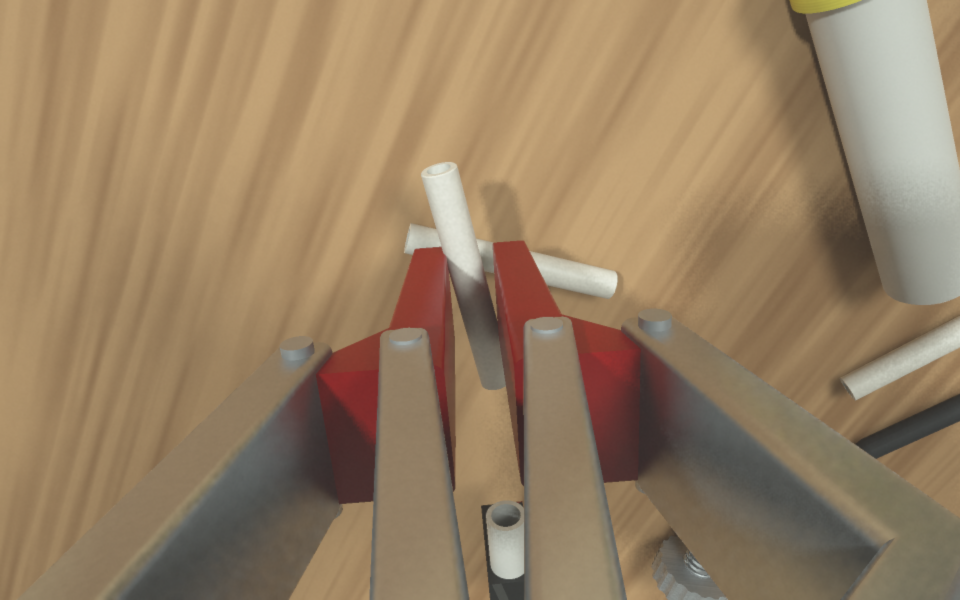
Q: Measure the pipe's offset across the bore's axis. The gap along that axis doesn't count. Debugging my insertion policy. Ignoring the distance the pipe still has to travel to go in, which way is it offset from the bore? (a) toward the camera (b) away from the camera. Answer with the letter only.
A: a

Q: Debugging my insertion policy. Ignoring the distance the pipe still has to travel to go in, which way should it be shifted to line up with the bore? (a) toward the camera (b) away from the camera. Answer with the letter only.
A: b

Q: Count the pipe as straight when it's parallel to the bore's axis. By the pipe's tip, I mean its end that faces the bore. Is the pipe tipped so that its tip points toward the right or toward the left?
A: Its tip points toward the right.
